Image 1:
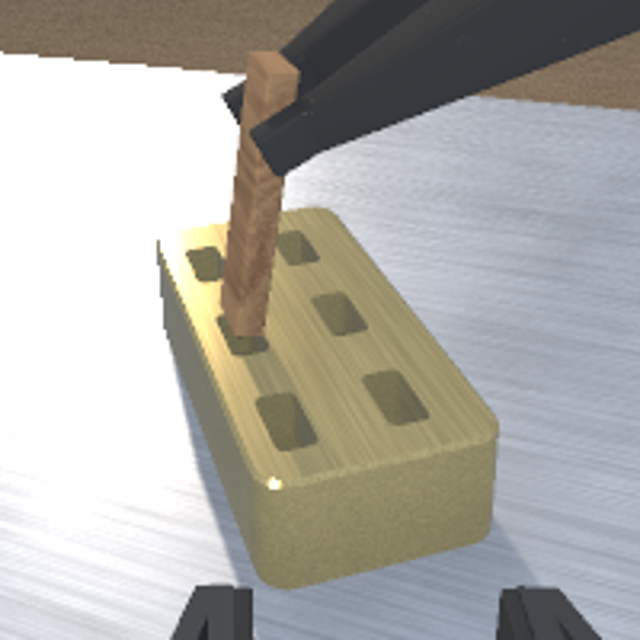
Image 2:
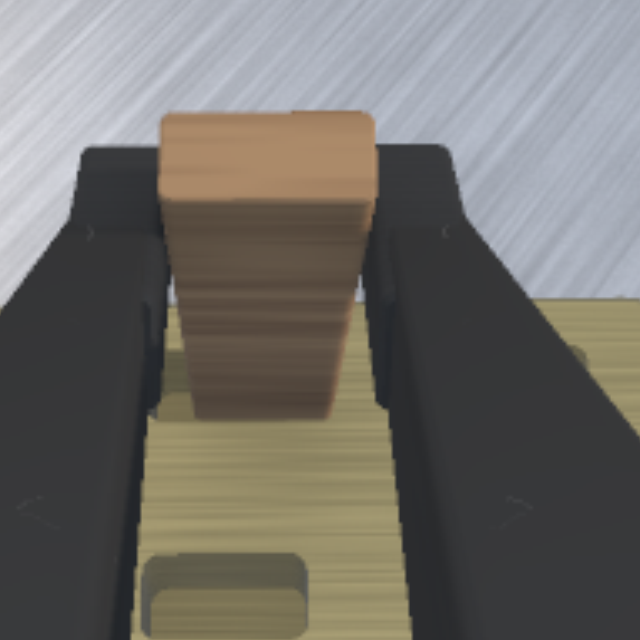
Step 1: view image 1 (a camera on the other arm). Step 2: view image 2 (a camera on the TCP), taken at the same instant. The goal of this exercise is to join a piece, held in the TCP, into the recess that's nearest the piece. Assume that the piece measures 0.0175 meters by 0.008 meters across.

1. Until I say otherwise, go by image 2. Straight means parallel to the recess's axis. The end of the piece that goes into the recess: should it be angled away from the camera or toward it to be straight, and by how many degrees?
Toward the camera, 10°

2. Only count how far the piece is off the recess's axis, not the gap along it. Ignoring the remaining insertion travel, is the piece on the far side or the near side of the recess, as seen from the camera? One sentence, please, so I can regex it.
It is on the near side.

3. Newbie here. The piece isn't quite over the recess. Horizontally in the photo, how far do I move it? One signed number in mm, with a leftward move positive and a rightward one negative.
+5 mm

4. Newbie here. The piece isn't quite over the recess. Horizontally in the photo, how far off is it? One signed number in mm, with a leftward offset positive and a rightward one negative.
-5 mm

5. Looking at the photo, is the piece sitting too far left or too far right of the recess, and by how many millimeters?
Too far right, 5 mm
